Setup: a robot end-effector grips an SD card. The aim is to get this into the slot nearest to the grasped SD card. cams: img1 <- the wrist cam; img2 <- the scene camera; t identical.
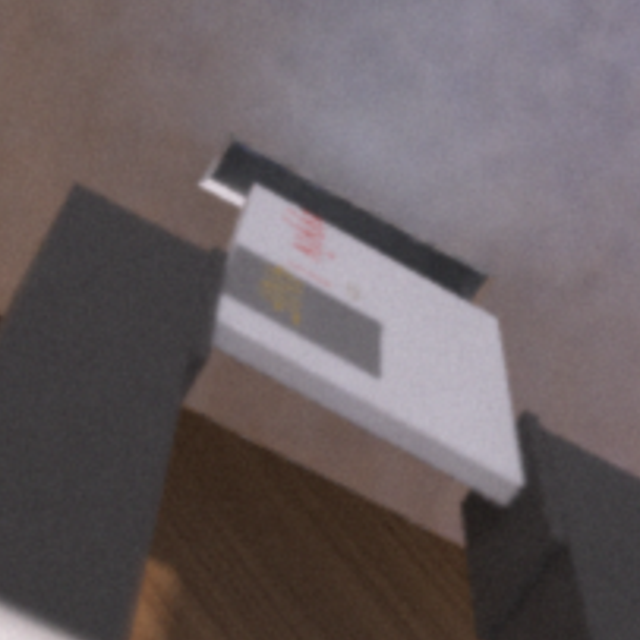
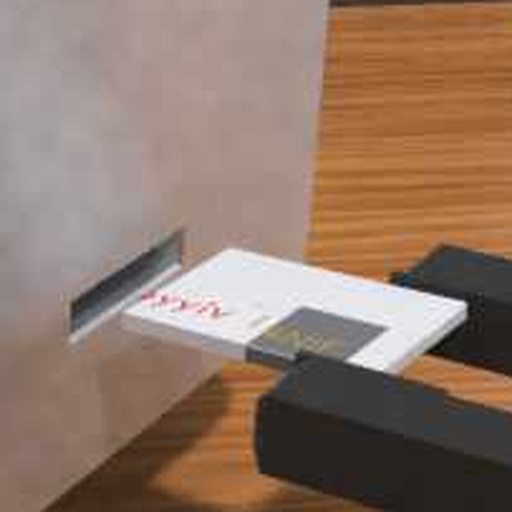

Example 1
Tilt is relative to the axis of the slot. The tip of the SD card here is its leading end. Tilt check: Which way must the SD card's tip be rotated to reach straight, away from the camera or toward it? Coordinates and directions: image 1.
The tip must be rotated 4° toward the camera.
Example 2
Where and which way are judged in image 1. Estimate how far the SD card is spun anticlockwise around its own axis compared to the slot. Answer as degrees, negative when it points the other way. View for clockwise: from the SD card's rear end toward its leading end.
0
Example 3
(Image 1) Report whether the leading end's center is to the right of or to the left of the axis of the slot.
Right
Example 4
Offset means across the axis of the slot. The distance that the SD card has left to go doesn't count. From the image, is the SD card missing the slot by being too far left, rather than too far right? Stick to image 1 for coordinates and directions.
No
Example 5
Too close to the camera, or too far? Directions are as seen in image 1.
Too far.
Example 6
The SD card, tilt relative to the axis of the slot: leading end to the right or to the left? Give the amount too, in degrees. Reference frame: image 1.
Right, 2 deg
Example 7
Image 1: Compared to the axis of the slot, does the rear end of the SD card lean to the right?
No
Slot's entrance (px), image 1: [350, 231]
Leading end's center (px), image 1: [370, 261]
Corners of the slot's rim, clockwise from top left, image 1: [232, 141], [488, 279], [463, 317], [209, 181]
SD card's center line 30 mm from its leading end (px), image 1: [362, 400]
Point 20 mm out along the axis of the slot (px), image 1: [350, 325]
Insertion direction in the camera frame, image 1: [0.01, -0.33, 0.94]
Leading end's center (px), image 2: [176, 286]
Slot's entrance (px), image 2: [129, 283]
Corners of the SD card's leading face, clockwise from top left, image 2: [120, 311], [228, 247], [228, 263], [121, 328]
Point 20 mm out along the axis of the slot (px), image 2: [279, 323]
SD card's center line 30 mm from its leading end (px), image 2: [404, 343]
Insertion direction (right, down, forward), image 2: [-0.84, -0.26, 0.48]
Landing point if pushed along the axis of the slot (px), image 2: [137, 276]
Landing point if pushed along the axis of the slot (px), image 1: [370, 237]
